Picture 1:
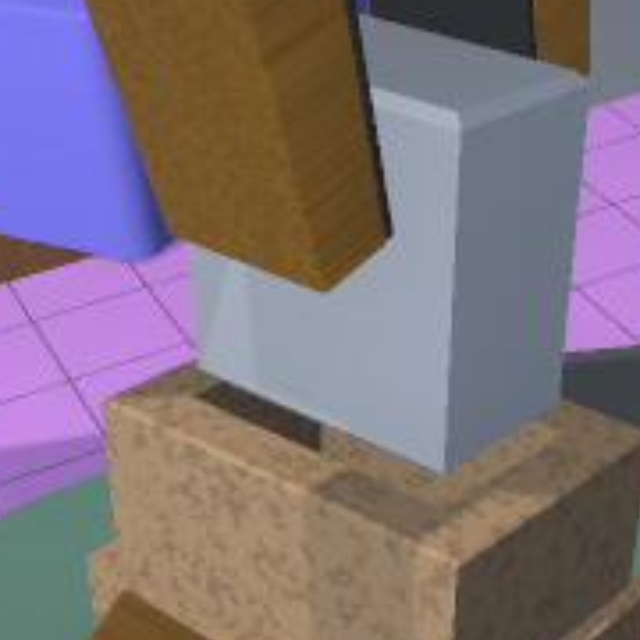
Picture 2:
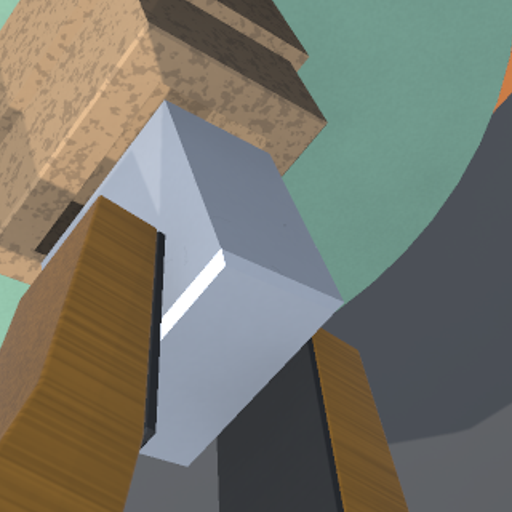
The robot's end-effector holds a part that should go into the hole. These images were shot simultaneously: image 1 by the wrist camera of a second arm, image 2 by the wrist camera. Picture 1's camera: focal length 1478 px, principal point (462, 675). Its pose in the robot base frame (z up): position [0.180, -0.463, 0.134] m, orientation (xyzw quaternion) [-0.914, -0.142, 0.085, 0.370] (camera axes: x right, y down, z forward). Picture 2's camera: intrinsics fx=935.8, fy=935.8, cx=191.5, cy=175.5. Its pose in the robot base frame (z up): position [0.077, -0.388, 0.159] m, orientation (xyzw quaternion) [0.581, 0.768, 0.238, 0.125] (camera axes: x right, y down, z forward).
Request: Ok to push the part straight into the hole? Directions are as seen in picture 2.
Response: Yes. It's lined up and straight, so slide it straight in.
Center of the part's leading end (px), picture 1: (376, 395)
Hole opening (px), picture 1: (376, 414)
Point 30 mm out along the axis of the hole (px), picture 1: (383, 51)
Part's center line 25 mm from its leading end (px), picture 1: (381, 95)
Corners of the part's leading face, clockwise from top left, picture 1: (212, 376), (321, 326), (542, 413), (441, 476)
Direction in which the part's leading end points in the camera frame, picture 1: [-0.05, 0.79, 0.61]
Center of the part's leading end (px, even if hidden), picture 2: (152, 204)
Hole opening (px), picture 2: (150, 195)
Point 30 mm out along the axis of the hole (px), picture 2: (206, 375)
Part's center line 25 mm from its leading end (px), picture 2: (198, 352)
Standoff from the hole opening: 1.9 mm
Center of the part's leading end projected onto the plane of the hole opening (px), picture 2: (149, 195)
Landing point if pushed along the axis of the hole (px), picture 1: (375, 414)
